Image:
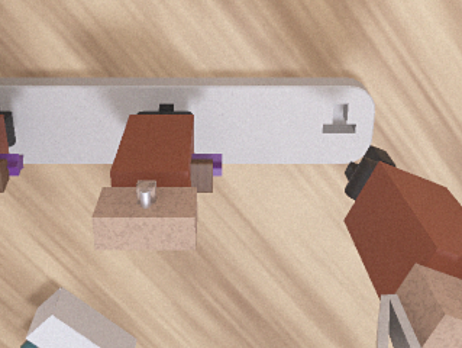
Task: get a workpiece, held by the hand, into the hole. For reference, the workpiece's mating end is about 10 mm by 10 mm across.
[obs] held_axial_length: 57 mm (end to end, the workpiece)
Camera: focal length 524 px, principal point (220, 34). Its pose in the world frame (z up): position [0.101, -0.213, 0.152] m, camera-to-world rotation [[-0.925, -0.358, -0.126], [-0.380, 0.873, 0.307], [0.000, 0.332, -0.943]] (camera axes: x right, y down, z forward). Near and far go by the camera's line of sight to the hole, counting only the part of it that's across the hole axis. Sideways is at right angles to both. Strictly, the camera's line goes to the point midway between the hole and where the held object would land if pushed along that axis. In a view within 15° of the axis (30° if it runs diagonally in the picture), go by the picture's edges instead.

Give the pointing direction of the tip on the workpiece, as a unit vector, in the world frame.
[0.05, 0.05, -1.00]
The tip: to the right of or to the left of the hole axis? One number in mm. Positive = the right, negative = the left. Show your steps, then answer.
Tip at (367, 160), hole at (340, 118)
Gap along the axis ≈ 25.5 mm
Pushed straight in, it lands at (345, 114)
Its miss has a component of 7.0 px to the right
Scale that way ≈ 3.26 px/mm
Offset = 7.0 / 3.26 = 2.1 mm
Answer: 2.1
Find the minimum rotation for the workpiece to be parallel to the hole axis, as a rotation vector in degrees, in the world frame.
[-3, 3, 0]
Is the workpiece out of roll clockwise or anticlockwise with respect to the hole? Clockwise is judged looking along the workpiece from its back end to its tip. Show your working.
Across its tip, its midline runs from (359, 173) to (375, 147)
Matched to the hole, that would run from (366, 174) to (369, 146)
So it's rolled about 25° clockwise
Answer: clockwise
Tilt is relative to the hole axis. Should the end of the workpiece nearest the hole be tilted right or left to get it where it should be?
right
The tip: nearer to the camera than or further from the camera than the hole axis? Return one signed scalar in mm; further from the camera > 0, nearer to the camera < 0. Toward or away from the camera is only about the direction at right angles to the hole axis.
-0.5
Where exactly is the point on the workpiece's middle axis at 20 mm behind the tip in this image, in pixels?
(397, 207)
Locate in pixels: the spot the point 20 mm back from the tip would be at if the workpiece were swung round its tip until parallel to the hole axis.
(391, 209)
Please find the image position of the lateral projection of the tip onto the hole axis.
(360, 165)
